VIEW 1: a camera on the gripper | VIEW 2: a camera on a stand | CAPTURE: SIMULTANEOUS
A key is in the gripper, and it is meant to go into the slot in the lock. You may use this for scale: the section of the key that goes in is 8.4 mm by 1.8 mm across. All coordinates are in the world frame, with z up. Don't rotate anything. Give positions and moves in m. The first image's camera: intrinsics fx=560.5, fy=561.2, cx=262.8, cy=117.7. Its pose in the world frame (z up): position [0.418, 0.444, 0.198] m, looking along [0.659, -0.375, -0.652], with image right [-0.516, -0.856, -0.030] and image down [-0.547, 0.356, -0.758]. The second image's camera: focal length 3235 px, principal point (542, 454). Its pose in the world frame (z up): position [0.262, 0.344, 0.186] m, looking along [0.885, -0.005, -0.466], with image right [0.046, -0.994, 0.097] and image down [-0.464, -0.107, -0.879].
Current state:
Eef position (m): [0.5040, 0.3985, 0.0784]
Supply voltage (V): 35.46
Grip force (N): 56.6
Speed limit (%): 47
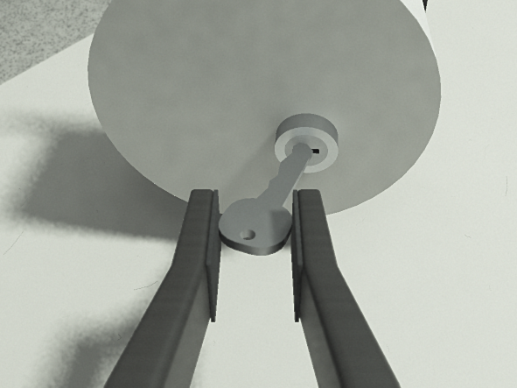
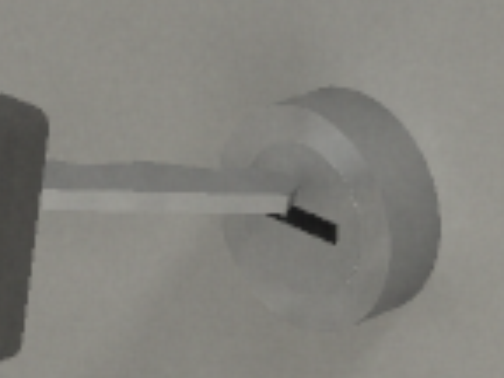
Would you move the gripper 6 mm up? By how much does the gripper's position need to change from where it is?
[0.0000, 0.0000, 0.0060]
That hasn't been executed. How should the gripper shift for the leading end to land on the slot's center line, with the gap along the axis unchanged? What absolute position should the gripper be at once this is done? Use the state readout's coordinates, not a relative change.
[0.5034, 0.3976, 0.0755]
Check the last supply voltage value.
35.46 V
